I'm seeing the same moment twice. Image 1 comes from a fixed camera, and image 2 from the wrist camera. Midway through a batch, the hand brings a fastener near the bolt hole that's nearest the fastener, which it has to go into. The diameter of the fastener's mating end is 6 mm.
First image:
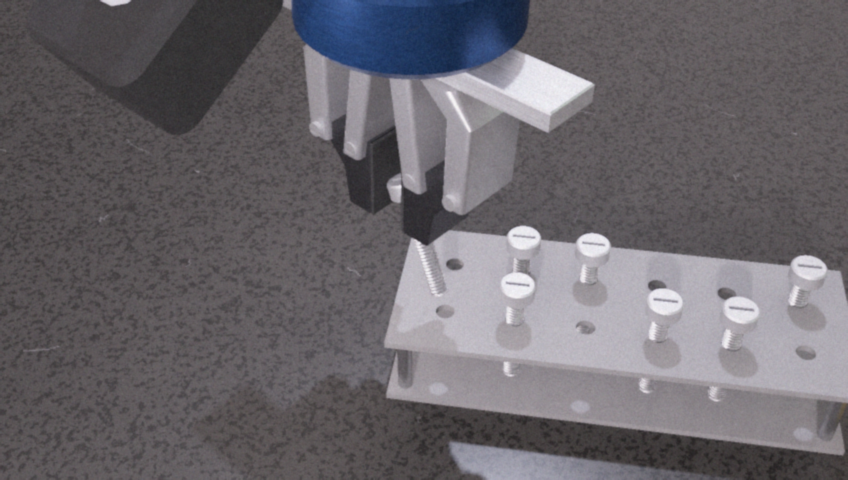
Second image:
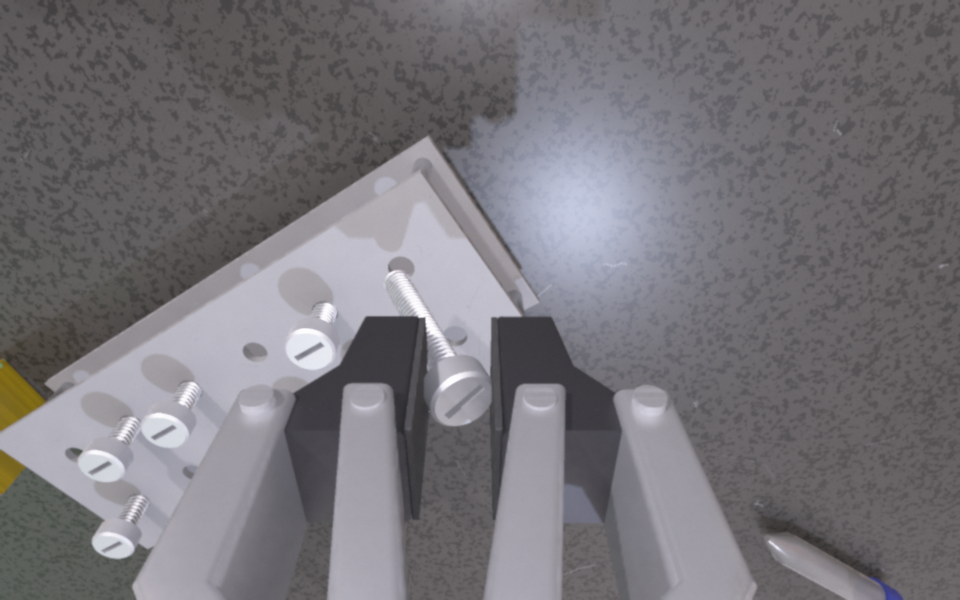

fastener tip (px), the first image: [439, 292]
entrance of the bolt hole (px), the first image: [445, 311]
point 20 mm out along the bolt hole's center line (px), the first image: [445, 267]
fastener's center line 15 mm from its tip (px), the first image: [427, 252]
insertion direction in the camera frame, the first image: [0.00, 0.75, 0.66]
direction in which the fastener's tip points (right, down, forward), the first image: [0.27, 0.87, 0.42]
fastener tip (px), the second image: [396, 281]
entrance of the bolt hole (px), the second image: [401, 268]
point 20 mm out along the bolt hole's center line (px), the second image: [390, 314]
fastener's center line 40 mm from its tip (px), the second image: [461, 396]
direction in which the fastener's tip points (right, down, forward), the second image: [-0.38, -0.50, 0.78]
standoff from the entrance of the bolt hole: 10.5 mm
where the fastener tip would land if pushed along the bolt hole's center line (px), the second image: [401, 258]
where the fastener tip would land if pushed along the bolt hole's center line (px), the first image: [439, 315]
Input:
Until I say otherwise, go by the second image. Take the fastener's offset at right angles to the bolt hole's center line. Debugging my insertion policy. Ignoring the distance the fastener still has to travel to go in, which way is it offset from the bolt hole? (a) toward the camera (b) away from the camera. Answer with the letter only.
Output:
a
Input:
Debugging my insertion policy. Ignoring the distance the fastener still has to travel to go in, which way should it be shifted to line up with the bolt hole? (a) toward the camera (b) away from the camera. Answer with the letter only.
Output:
b
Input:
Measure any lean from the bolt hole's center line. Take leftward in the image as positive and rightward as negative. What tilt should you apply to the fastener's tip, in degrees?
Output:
-21°
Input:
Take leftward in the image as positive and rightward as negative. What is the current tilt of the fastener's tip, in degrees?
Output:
21°
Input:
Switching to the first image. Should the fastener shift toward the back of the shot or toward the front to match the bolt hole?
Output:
Toward the back
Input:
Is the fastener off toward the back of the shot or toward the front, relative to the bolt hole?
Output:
Toward the front
